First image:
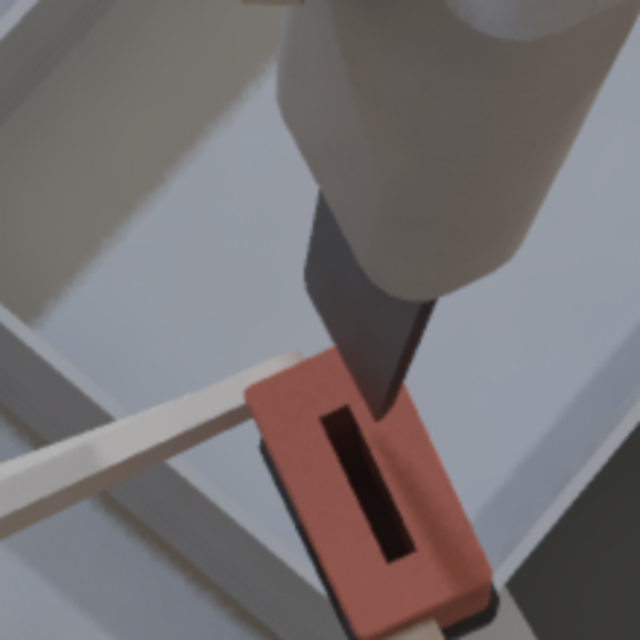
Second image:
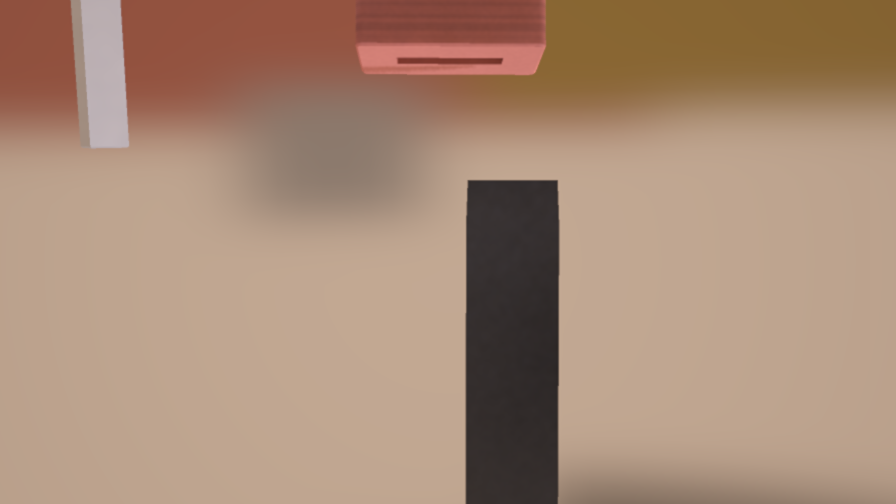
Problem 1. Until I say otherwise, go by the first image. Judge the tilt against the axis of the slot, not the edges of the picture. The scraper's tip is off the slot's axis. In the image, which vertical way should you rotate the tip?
Up

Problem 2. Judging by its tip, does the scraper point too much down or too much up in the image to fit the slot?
down

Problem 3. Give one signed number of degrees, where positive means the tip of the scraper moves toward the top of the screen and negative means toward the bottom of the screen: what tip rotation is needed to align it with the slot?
3

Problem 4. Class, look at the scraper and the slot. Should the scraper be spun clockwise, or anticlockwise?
clockwise

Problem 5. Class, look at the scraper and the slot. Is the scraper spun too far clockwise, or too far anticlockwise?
anticlockwise

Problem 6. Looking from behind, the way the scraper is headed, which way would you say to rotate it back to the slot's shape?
Clockwise.

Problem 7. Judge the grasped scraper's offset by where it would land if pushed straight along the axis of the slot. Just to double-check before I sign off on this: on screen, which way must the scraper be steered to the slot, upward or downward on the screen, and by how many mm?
Downward, 11.3 mm

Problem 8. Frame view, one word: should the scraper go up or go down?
down

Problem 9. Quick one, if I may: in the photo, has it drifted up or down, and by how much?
Up, 11.3 mm

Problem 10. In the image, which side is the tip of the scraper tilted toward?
Left

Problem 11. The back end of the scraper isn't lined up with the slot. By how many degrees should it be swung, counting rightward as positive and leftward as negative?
-6°

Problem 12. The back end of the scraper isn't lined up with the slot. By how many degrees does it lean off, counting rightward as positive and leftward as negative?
+6°

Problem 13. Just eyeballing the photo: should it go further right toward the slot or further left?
It should go further right.

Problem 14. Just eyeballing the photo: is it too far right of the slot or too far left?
It's too far left.

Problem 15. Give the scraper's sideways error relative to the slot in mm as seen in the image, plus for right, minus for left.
-1.8 mm
